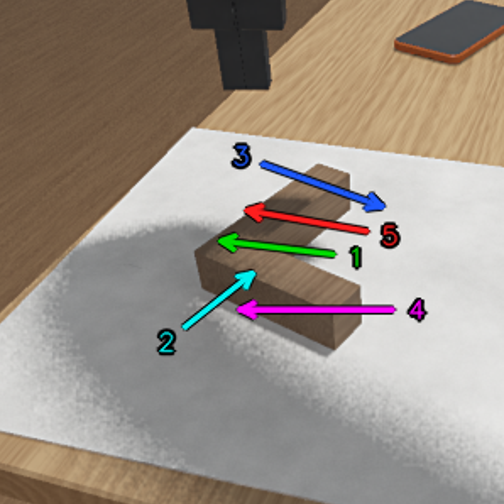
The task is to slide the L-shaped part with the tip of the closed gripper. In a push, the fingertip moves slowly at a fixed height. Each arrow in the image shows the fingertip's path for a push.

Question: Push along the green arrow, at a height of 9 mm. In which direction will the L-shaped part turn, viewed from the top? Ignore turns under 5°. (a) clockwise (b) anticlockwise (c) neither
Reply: b
